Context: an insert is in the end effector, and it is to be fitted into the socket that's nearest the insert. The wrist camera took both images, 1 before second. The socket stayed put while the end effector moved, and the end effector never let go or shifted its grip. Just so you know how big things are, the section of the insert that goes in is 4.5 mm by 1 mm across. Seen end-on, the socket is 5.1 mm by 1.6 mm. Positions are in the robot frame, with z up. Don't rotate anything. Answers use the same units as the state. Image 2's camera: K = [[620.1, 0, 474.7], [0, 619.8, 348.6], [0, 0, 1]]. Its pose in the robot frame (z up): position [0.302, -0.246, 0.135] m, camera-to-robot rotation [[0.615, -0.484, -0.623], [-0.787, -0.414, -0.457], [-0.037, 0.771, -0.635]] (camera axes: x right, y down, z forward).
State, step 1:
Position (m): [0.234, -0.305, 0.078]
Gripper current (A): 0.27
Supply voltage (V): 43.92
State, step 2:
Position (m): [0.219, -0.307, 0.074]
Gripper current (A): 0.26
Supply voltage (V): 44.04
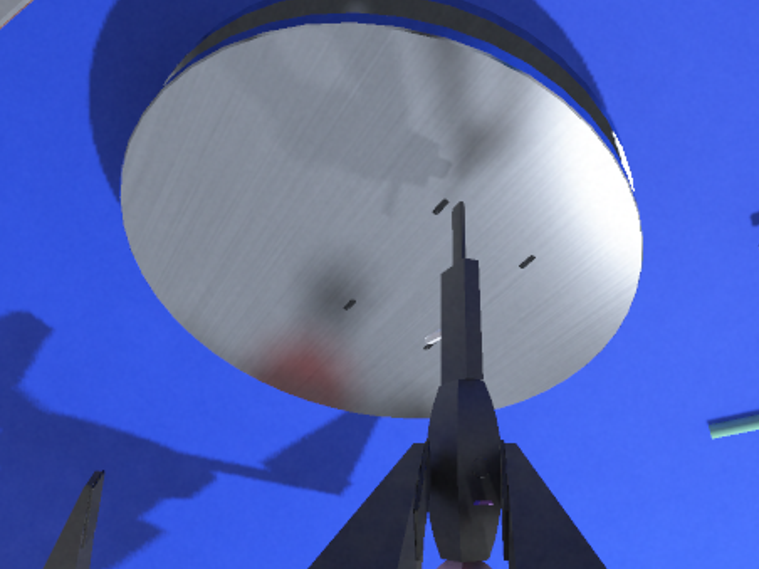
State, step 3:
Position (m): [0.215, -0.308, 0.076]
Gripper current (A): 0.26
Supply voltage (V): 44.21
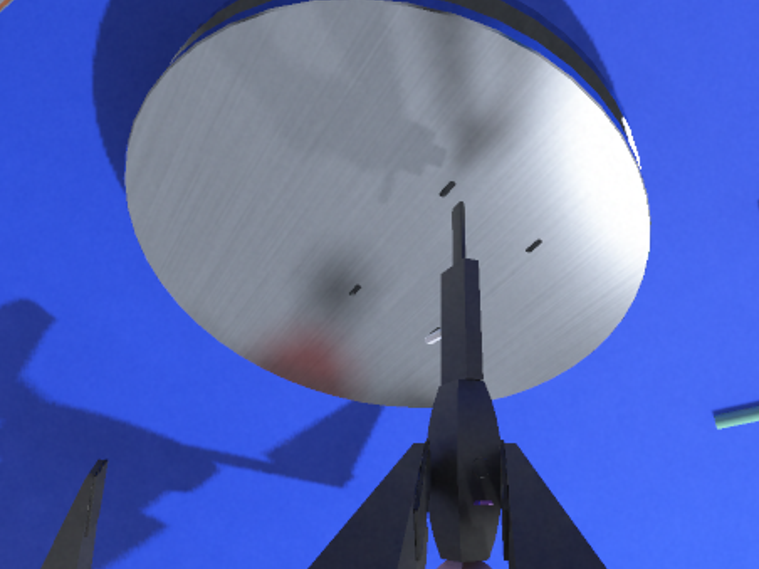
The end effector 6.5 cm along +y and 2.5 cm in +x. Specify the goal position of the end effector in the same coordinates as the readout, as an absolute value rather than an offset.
[0.240, -0.243, 0.076]

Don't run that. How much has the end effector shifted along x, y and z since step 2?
[-0.004, -0.001, 0.002]

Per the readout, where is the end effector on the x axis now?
0.215 m

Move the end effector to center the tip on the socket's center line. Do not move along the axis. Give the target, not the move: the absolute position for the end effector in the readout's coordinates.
[0.211, -0.307, 0.076]
